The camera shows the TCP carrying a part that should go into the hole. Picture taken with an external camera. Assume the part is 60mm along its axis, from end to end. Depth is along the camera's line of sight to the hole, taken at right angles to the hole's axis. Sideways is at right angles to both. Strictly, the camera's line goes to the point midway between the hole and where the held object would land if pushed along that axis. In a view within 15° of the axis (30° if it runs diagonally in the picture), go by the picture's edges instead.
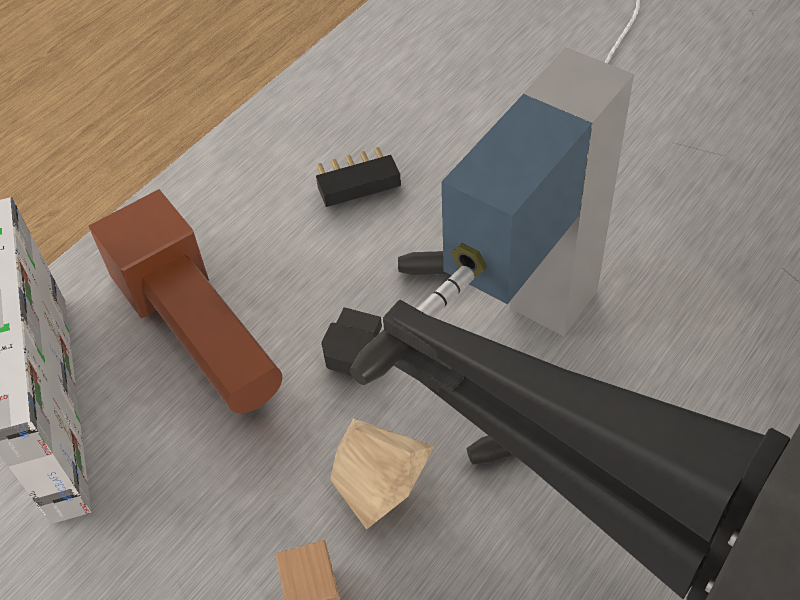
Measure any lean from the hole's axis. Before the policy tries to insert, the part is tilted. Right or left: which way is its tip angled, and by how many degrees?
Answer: Right, 5 degrees
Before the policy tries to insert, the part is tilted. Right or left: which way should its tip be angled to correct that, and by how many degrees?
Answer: Left, 5 degrees
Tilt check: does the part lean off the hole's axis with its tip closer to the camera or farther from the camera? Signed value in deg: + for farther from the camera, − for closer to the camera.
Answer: 0
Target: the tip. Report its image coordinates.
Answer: [469, 271]
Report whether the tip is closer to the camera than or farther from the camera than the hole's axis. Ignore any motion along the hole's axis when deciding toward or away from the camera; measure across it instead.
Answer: closer
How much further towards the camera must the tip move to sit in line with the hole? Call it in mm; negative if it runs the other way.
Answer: -2
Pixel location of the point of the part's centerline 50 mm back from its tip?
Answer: [377, 358]
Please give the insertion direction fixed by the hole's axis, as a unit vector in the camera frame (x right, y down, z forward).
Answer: [0.59, -0.66, 0.47]
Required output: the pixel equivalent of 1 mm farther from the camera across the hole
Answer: 1.5
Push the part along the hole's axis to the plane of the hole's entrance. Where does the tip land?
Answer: [474, 265]
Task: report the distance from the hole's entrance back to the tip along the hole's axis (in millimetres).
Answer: 3 mm
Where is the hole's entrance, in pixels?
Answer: [467, 262]
